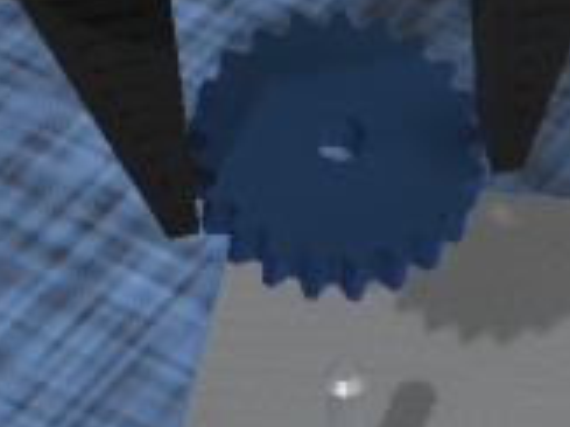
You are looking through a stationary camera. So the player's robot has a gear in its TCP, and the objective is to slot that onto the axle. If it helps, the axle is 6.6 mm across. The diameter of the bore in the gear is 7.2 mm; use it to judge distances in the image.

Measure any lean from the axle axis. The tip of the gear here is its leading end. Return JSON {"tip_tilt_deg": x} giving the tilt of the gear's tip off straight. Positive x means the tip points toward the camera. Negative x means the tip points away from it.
{"tip_tilt_deg": -15}
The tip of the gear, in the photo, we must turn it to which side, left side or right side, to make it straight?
right
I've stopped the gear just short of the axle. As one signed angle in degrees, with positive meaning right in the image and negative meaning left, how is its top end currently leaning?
7°
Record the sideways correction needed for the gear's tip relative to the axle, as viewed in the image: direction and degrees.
Right, 7°
